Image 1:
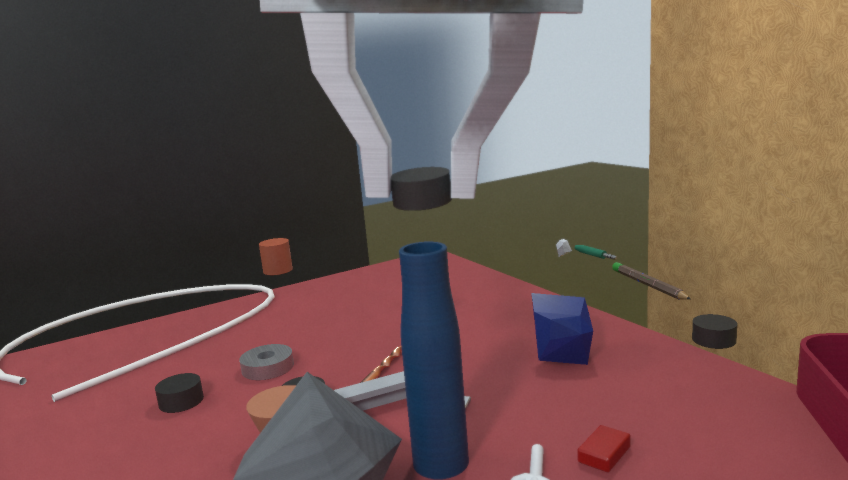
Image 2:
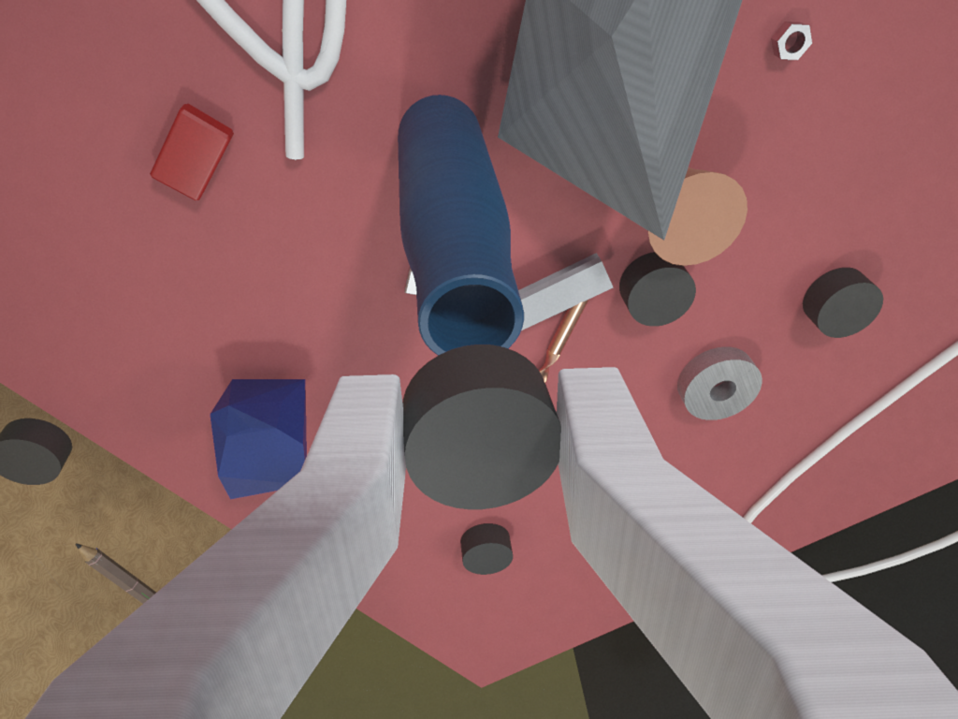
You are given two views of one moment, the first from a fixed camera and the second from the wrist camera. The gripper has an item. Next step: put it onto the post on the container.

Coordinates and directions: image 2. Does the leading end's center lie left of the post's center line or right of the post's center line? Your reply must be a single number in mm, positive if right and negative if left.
-1.8
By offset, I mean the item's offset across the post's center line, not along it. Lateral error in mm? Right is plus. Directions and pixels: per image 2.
-1.8 mm
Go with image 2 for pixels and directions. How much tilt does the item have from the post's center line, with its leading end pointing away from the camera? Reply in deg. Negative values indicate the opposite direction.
3
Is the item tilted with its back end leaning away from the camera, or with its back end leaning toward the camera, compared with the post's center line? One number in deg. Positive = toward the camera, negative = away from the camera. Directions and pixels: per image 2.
3
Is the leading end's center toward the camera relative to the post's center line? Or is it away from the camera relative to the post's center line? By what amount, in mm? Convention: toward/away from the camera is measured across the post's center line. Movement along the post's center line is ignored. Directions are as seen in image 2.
Away, 4.2 mm
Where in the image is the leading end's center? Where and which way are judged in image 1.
(422, 202)
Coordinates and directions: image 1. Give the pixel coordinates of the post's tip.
(422, 248)
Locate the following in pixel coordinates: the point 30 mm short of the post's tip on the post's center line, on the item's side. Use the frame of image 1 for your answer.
(417, 179)
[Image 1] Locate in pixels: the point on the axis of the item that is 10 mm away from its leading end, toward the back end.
(420, 179)
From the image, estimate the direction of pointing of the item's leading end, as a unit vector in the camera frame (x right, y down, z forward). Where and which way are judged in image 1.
[0.11, 0.94, 0.32]
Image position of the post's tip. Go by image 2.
(471, 322)
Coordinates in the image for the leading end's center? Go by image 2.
(475, 405)
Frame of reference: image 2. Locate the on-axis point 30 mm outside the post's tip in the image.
(490, 428)
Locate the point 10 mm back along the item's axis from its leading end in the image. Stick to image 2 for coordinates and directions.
(483, 442)
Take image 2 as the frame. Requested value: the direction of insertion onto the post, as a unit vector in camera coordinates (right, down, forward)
[-0.11, -0.60, 0.79]
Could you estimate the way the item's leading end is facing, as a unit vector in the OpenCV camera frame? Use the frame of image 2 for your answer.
[-0.13, -0.55, 0.82]
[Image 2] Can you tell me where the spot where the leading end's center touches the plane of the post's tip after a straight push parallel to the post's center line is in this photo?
(465, 341)
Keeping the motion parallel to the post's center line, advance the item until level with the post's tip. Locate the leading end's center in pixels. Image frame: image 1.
(426, 245)
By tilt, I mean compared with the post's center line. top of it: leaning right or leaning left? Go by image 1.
left
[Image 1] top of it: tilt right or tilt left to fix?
right
